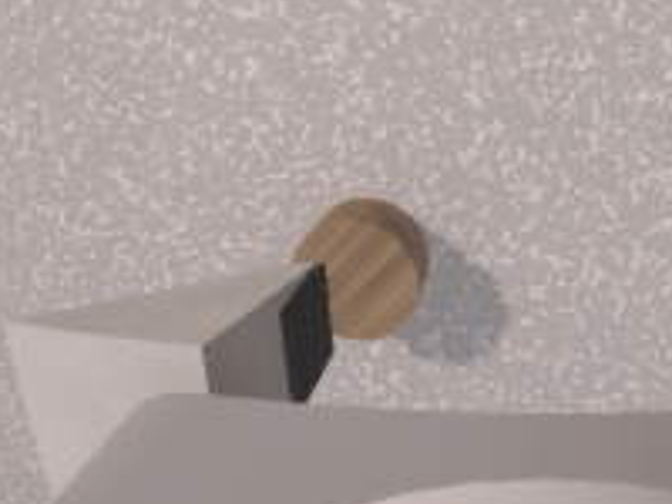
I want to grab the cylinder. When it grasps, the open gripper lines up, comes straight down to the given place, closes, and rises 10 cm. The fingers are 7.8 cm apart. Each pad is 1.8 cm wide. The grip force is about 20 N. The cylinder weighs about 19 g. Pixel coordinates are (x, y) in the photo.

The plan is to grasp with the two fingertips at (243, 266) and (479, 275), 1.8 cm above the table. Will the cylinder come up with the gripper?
Yes
